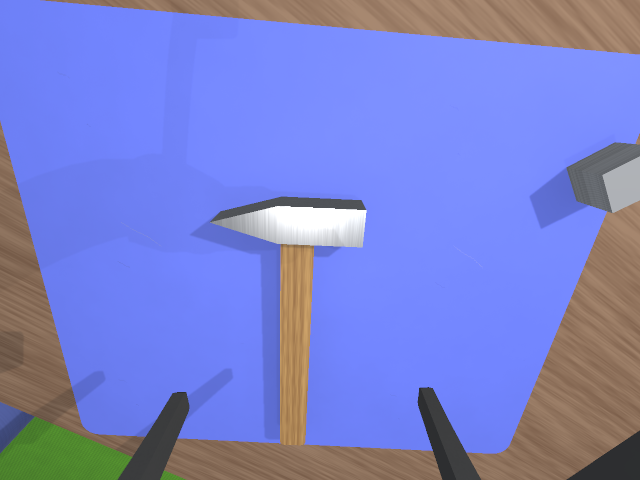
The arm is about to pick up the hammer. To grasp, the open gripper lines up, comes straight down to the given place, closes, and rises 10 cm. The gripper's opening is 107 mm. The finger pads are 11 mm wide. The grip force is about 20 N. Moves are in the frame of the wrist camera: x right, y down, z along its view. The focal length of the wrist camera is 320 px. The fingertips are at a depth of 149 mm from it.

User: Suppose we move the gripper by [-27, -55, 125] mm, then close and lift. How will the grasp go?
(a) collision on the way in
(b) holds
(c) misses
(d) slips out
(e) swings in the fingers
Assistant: e

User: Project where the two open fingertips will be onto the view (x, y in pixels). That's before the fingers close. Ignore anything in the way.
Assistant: [216, 262] and [341, 259]

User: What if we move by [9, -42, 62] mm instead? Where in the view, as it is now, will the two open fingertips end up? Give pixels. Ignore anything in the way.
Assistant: [240, 288] and [402, 285]

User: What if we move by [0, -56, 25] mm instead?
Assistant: [207, 272] and [404, 268]

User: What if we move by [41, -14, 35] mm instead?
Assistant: [284, 345] and [471, 341]
